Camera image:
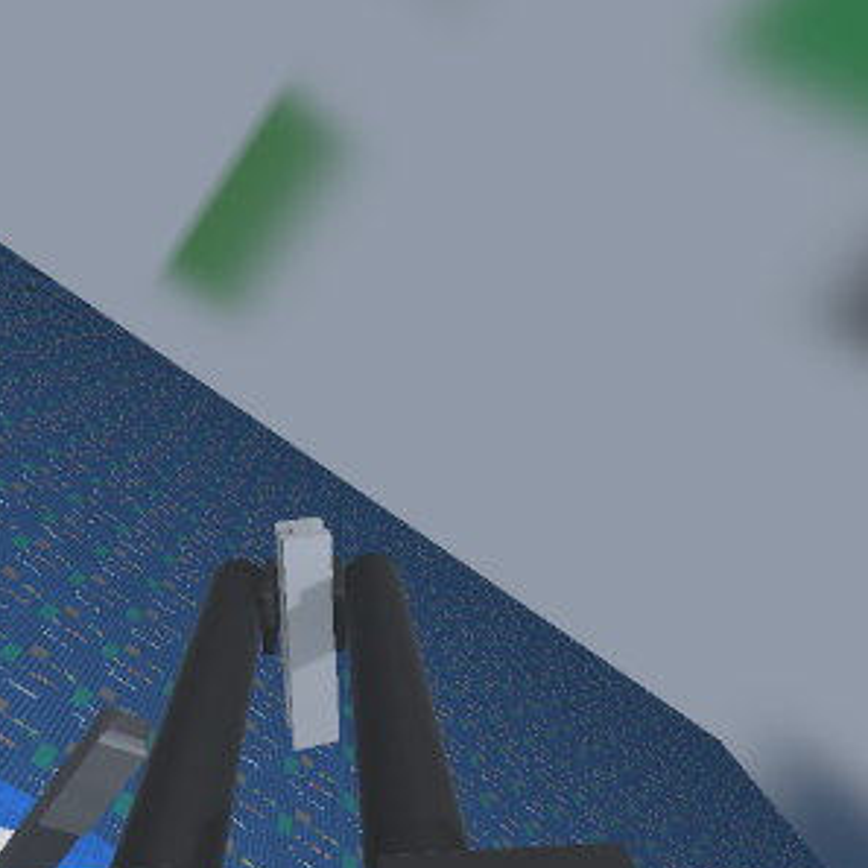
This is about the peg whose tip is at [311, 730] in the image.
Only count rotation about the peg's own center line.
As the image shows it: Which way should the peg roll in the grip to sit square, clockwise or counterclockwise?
clockwise
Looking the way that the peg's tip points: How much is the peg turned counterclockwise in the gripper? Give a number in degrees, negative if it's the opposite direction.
13.8
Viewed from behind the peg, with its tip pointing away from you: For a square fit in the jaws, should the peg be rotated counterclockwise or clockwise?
clockwise
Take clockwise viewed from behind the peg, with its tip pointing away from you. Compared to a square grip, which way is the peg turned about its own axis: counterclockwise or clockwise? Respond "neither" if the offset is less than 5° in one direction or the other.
counterclockwise
